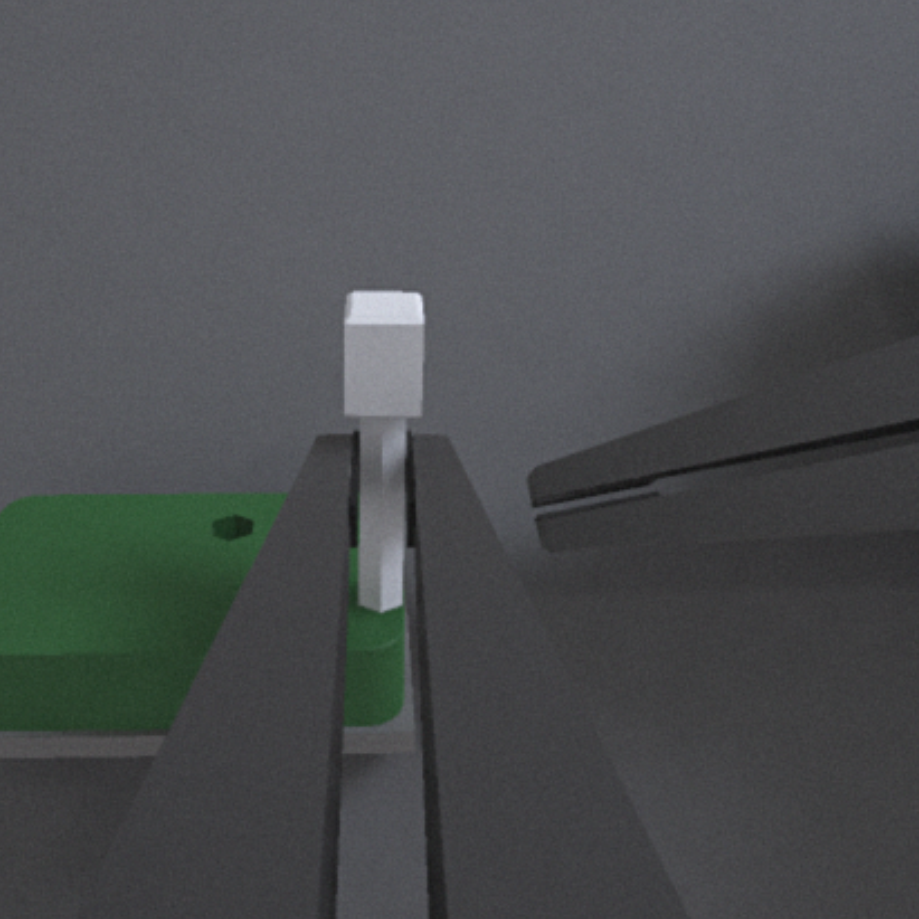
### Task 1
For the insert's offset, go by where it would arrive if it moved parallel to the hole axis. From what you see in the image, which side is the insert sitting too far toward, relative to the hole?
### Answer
The right
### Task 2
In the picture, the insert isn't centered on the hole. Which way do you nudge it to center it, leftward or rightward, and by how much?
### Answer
Leftward, 27.0 mm
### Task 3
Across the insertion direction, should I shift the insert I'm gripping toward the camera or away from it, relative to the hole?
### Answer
I should shift it away from the camera.
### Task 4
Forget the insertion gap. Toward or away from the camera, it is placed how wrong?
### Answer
Too much toward the camera
